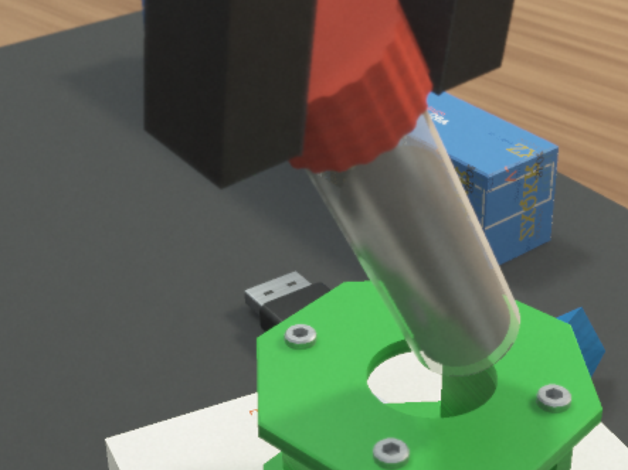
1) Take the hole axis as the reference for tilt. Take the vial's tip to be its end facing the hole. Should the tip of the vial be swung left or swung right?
It should be swung left.

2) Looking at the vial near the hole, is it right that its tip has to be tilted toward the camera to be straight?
Yes

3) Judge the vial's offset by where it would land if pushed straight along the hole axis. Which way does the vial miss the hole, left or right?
right

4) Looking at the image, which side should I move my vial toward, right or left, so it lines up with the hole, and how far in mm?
Left, 5.3 mm

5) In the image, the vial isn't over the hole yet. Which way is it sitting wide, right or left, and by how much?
Right, 5.3 mm

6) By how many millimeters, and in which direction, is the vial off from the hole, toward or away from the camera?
2.5 mm toward the camera

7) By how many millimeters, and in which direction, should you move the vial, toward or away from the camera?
2.5 mm away from the camera
